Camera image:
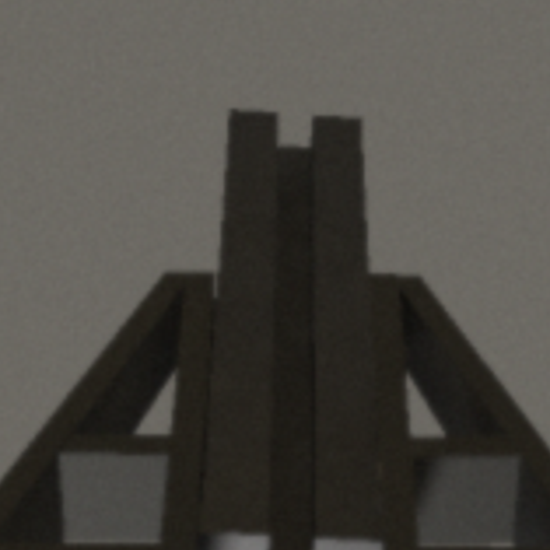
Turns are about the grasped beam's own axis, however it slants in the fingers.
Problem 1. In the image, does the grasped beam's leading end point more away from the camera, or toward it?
Away
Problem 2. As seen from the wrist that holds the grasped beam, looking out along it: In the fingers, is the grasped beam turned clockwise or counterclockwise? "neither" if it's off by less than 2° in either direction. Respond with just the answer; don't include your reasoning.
Clockwise
